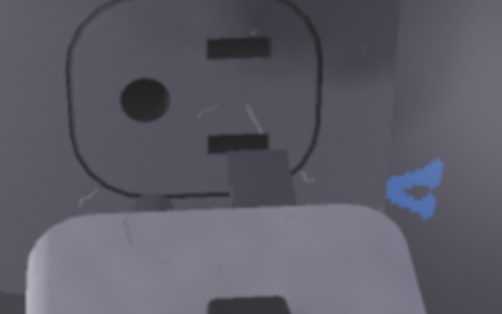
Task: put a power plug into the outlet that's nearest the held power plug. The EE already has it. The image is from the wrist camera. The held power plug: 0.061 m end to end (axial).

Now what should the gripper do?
It's lined up and straight, so slide it straight in.
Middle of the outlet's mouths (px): (195, 98)
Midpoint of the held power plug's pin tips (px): (207, 207)
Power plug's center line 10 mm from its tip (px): (213, 261)
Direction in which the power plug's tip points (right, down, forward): [-0.07, -0.63, 0.77]
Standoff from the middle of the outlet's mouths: 22.8 mm
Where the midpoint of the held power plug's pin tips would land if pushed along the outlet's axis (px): (194, 100)
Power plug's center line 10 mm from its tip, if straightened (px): (213, 261)
